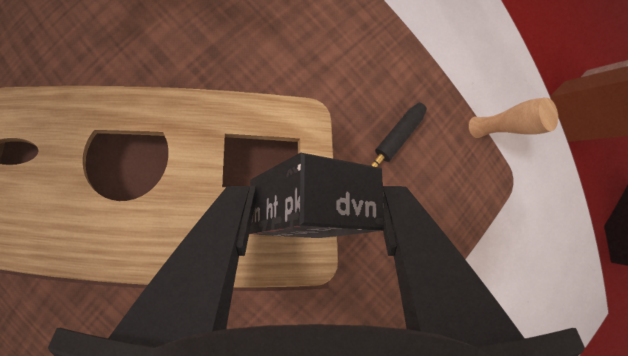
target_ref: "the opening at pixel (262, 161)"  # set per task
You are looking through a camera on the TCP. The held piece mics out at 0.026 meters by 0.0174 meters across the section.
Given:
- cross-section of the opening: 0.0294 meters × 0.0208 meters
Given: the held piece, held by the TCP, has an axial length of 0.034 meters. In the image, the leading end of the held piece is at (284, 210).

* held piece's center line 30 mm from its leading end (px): (336, 196)
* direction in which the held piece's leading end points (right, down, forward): [-0.53, 0.20, 0.83]
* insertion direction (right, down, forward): [-0.28, 0.26, 0.92]
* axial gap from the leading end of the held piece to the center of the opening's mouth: 11 mm
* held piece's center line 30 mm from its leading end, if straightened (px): (307, 188)
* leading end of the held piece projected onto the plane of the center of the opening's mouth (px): (279, 216)
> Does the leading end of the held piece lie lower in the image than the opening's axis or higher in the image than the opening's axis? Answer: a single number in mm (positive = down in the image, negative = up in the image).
20
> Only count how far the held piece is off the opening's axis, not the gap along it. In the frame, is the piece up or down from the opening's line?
It's down from the line in the frame.
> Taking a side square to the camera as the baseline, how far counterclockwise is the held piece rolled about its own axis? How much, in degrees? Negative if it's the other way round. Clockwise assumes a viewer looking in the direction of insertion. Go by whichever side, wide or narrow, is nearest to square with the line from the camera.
-18.4
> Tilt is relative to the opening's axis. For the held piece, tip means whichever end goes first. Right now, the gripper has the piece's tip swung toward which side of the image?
Left
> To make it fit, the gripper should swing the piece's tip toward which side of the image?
Right
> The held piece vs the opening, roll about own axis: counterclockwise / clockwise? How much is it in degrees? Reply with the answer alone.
clockwise, 1.2°
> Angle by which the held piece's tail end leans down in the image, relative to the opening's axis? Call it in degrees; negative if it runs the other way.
2.3
